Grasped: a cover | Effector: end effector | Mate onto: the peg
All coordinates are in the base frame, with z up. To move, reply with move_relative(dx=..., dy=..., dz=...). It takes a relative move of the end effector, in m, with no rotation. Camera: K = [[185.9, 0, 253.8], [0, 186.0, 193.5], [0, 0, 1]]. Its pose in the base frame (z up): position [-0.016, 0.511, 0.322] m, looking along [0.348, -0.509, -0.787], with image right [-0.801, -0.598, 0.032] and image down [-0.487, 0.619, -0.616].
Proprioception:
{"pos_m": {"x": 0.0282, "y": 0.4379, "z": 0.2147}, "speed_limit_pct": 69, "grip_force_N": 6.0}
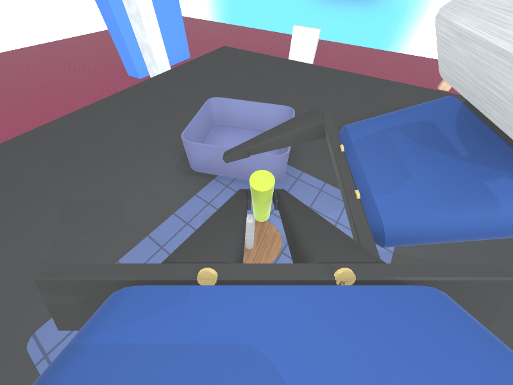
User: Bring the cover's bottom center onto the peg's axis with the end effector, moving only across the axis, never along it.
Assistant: move_relative(dx=0.0067, dy=0.0078, dz=0.0000)
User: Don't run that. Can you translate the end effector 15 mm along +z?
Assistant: move_relative(dx=0.0000, dy=0.0000, dz=0.0150)
